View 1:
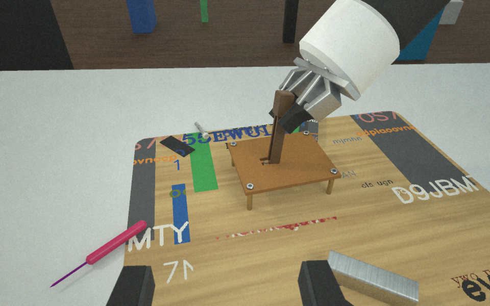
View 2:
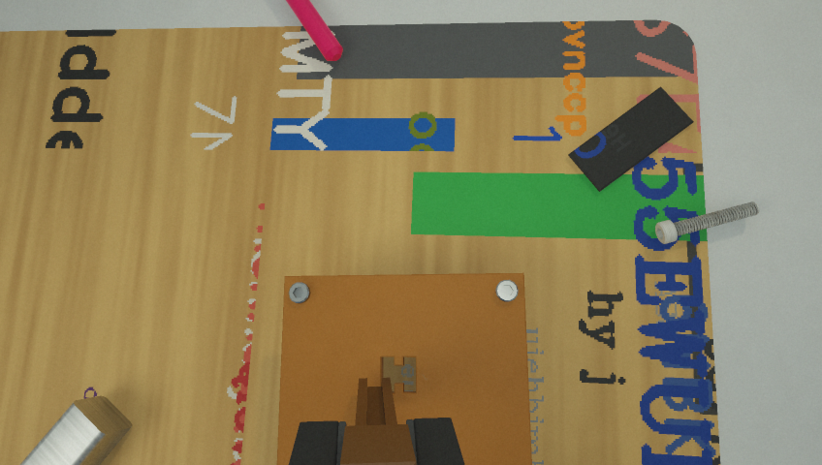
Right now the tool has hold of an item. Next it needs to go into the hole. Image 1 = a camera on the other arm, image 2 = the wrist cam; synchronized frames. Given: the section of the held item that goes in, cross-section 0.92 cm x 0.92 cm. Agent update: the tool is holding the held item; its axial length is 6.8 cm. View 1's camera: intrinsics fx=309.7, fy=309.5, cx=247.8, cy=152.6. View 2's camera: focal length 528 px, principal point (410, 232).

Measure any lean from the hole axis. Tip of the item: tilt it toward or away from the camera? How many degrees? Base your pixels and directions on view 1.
Away, 13°
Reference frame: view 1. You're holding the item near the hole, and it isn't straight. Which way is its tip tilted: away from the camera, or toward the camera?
toward
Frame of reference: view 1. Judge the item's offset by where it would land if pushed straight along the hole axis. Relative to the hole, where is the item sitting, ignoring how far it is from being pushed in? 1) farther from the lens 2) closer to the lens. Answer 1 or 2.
2
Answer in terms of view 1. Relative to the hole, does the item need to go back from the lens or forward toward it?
Back from the lens, 4.4 mm.
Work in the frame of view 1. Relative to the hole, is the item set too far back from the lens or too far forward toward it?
Too far forward toward the lens, 4.4 mm.
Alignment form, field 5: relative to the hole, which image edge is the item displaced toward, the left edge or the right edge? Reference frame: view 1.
Right edge
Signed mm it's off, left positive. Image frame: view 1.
-7.1 mm
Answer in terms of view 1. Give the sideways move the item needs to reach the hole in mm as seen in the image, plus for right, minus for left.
-7.1 mm
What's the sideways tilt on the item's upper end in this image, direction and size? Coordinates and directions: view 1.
Right, 4°
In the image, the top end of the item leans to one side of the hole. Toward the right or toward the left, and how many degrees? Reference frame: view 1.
Toward the right, 4°
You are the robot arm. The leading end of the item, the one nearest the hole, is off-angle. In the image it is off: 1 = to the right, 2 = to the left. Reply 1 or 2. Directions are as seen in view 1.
2
